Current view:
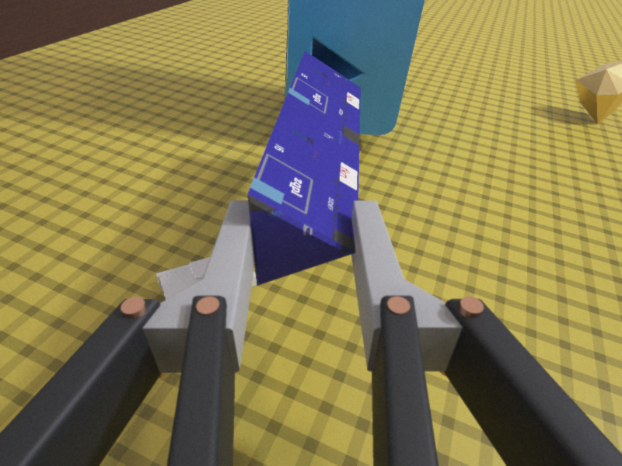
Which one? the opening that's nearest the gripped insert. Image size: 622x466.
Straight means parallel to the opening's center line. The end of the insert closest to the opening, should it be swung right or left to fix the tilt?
It should be swung left.
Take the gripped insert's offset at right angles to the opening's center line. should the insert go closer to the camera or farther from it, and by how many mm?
farther from the camera, 2.9 mm
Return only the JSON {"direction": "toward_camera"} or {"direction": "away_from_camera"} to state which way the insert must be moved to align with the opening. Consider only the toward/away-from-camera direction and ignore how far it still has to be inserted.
{"direction": "away_from_camera"}
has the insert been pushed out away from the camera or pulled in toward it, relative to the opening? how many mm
pulled in toward the camera, 2.9 mm
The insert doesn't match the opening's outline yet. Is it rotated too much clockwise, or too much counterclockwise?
It's rotated too much counterclockwise.
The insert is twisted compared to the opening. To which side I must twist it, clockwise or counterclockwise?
Clockwise
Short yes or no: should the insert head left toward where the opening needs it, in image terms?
No
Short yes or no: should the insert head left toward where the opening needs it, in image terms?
No
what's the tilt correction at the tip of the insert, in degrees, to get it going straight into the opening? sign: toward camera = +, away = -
+4°
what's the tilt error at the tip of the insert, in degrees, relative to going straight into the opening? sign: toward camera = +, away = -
-4°
